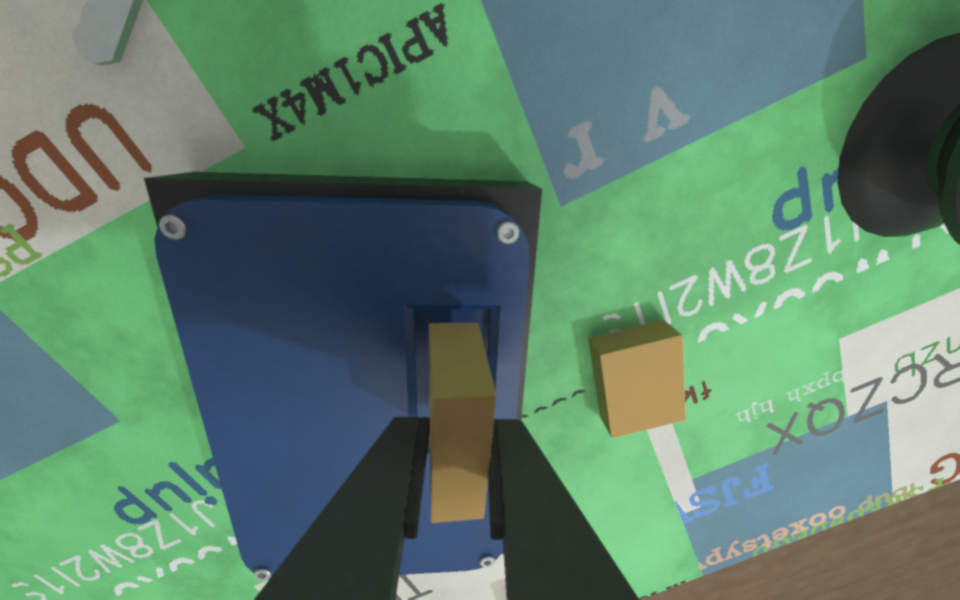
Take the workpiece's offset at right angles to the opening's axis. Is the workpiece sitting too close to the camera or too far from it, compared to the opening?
Too close
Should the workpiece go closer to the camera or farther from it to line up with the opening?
Farther
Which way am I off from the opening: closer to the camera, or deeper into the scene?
Closer to the camera.
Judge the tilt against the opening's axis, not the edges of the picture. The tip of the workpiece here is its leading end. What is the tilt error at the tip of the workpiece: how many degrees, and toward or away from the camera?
5° toward the camera
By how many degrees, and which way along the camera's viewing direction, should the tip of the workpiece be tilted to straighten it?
5° away from the camera
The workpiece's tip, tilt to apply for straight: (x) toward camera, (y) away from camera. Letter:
y
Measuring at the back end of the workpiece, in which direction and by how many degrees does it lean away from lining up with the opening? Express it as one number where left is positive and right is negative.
-3°
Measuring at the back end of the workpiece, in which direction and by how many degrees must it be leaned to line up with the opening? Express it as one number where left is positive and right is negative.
+3°
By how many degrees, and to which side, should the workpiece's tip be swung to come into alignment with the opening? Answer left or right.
3 degrees, right
